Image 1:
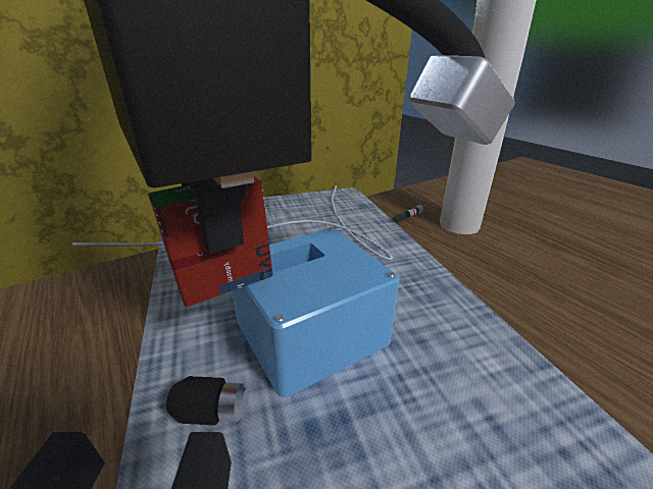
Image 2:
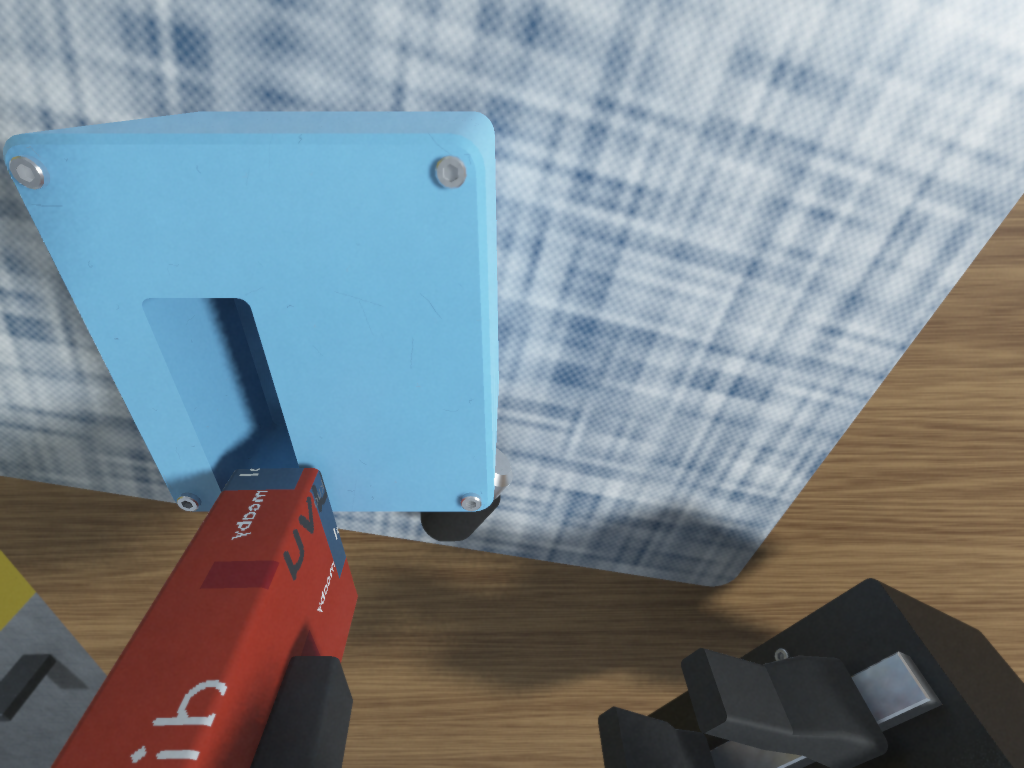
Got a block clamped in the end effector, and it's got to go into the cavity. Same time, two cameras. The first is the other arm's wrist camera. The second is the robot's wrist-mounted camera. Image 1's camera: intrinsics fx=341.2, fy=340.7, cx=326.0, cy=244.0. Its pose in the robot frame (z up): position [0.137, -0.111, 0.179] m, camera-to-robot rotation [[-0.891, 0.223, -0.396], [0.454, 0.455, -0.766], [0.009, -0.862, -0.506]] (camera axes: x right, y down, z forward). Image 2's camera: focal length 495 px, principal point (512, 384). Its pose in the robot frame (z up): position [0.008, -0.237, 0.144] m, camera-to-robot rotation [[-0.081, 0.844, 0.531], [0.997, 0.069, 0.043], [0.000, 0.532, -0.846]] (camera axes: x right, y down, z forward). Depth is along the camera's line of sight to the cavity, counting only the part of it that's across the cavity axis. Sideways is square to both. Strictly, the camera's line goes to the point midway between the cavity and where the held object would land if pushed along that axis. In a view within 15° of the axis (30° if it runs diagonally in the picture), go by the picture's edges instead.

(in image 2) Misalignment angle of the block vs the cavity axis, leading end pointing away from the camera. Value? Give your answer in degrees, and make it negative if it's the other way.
-1

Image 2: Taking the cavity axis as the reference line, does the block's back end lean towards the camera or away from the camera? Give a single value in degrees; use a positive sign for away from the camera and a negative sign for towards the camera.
1

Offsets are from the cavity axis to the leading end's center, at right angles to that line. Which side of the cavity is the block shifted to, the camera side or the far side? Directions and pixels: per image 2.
The far side, 29.5 mm.

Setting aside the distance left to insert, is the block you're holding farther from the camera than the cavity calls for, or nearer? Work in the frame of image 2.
Farther
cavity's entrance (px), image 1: (283, 259)
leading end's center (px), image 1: (226, 281)
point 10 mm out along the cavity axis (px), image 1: (283, 246)
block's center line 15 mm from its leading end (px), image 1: (222, 260)
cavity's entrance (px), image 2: (234, 411)
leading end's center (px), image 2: (302, 541)
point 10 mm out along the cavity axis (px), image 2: (211, 440)
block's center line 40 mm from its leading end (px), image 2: (234, 714)
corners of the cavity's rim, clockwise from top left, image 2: (138, 298), (248, 298), (308, 499), (224, 499)
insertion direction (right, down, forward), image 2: [0.00, -0.53, 0.85]
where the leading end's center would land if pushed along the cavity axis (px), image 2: (304, 537)
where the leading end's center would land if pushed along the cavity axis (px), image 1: (226, 283)
